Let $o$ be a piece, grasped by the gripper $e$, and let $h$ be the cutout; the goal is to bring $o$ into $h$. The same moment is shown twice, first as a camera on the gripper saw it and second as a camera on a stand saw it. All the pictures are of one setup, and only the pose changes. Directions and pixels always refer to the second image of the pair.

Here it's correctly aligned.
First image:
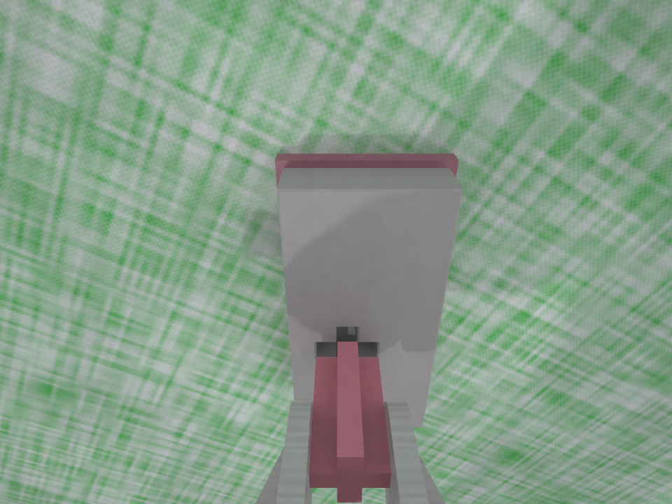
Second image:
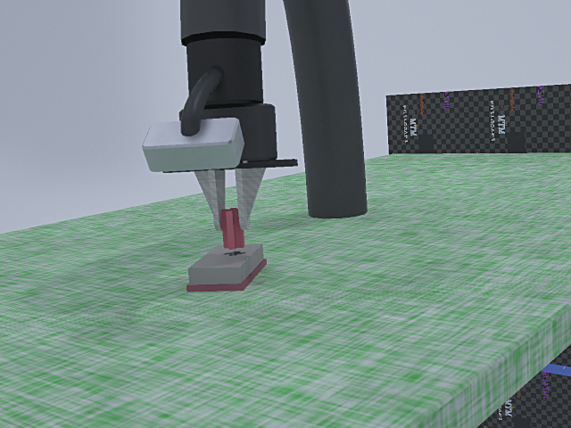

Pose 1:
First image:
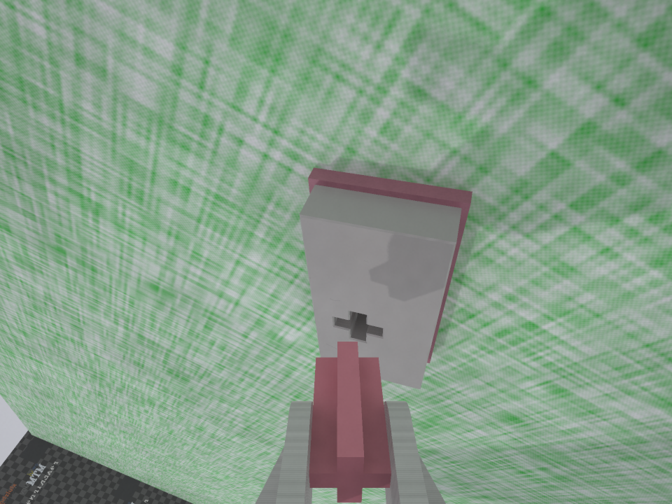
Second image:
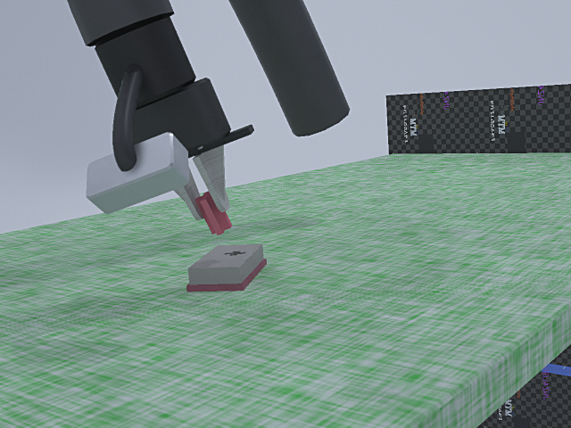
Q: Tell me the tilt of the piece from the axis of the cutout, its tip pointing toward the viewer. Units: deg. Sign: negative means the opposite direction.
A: -11.5
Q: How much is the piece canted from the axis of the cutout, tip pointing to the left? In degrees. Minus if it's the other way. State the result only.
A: -20.6
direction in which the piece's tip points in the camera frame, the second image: [0.40, 0.85, 0.36]
